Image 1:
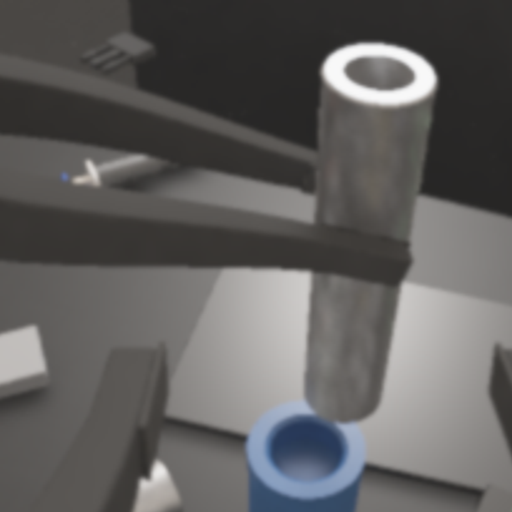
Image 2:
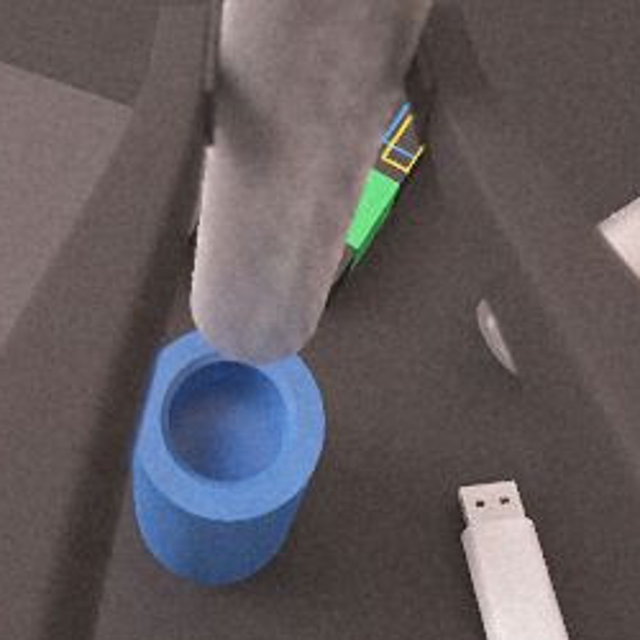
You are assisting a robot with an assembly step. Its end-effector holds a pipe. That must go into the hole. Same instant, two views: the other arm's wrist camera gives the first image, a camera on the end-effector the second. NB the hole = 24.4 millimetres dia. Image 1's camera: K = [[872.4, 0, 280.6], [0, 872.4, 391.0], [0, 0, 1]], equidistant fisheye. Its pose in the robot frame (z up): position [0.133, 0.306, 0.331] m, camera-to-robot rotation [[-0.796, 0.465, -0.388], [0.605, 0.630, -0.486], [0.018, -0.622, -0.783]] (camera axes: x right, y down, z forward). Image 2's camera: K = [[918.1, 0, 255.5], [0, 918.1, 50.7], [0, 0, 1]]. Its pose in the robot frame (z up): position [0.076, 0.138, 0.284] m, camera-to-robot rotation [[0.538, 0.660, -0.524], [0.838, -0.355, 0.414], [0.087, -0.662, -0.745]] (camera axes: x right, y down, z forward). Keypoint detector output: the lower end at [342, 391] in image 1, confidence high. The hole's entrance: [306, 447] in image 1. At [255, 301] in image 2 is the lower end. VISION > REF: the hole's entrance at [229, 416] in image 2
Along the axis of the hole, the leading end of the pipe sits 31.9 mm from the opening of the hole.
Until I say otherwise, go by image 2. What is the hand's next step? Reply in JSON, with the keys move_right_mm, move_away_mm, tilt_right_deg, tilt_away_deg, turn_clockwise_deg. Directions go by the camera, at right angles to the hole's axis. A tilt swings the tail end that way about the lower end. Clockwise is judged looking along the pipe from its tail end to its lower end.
{"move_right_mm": -1.0, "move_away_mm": -9.5, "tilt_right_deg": -1, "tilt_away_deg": 0, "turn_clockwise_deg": 0}
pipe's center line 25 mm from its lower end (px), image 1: [349, 336]
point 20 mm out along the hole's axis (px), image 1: [309, 410]
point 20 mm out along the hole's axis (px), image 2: [236, 376]
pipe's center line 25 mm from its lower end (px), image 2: [271, 230]
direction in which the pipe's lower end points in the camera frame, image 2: [-0.11, 0.66, 0.74]
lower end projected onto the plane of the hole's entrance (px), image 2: [242, 371]
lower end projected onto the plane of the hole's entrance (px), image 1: [335, 452]
